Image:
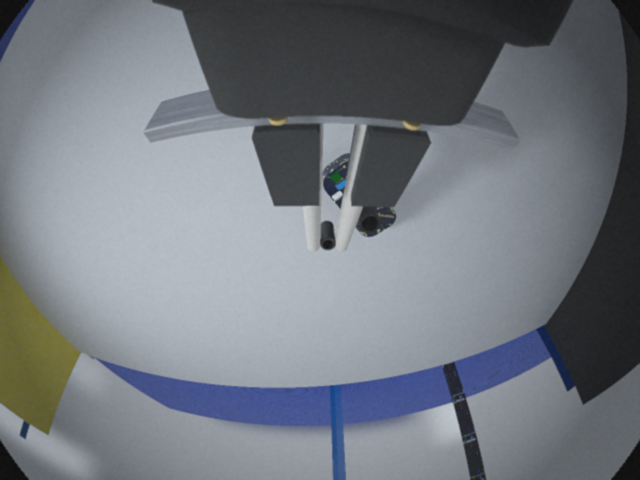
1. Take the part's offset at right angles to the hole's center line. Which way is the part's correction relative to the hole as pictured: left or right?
Right
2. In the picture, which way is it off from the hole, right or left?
left
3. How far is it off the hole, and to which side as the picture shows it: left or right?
34 mm to the left
